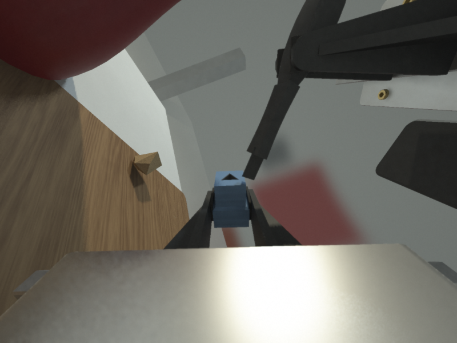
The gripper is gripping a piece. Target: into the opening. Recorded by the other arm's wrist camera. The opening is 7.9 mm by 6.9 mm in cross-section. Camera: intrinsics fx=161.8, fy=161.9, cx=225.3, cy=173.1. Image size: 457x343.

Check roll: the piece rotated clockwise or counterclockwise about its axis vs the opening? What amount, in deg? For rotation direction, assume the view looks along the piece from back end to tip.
Can't tell exactly from this view: somewhere between 12° counterclockwise and 45° counterclockwise. I'd look again from closer, or from another side.
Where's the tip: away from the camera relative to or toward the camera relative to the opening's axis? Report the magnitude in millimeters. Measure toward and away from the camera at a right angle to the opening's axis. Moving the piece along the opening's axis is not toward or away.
Toward, 5.4 mm
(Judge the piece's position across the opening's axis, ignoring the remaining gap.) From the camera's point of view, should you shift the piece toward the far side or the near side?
The far side
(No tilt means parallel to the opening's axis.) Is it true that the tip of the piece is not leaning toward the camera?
No
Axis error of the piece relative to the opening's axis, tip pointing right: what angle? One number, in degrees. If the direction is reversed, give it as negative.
-24
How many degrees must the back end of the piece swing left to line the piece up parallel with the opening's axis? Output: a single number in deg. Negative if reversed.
24
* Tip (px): (246, 177)
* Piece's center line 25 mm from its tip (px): (270, 122)
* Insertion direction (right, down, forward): [0.04, 0.90, 0.43]
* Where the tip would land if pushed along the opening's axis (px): (246, 182)
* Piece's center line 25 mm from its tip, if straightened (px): (246, 117)
